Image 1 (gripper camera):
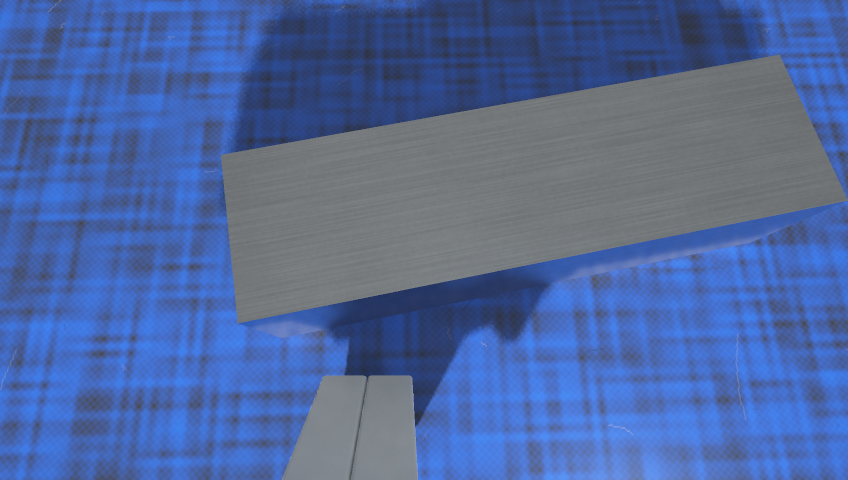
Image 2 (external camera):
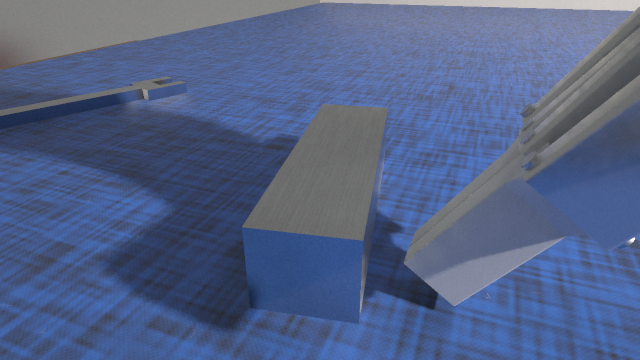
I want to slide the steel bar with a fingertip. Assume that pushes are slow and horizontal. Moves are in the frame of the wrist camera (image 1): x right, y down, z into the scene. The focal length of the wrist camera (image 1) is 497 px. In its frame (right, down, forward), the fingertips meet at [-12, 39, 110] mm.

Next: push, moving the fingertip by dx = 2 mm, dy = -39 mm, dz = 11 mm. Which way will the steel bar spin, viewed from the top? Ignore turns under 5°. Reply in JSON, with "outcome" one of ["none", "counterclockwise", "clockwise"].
{"outcome": "clockwise"}

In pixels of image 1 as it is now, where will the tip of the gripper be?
[383, 240]

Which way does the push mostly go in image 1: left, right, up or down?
up
